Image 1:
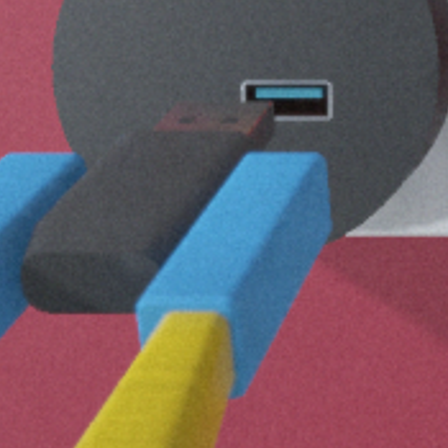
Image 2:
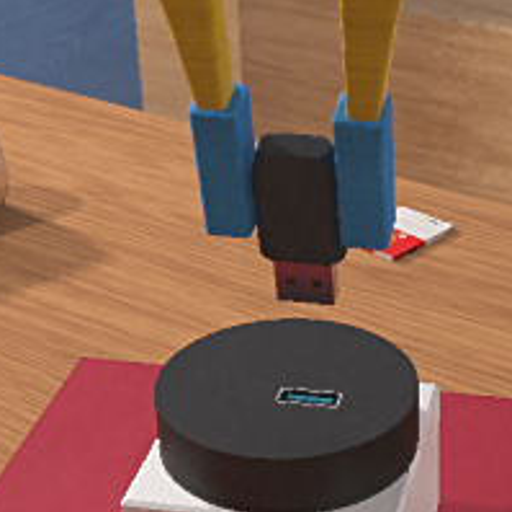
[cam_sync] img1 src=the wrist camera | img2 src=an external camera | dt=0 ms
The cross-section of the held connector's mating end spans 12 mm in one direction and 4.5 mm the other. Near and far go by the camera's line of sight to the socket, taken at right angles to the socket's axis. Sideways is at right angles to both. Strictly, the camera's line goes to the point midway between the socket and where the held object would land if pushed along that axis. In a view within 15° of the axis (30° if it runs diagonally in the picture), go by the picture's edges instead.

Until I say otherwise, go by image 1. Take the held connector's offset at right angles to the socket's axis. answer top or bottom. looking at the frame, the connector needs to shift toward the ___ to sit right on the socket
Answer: bottom
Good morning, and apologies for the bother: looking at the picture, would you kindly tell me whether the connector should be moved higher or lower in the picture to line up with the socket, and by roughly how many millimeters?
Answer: Lower, by 1.9 mm
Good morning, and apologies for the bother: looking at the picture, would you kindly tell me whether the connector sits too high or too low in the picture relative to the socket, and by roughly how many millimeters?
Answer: Too high, by 1.9 mm
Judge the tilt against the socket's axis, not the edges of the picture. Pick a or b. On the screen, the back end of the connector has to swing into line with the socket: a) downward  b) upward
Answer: b
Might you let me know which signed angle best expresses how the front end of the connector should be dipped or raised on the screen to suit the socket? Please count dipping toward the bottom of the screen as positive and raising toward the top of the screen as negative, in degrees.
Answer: +12°
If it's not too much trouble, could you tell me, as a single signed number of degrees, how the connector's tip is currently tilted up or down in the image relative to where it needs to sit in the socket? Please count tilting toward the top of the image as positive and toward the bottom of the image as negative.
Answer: +12°
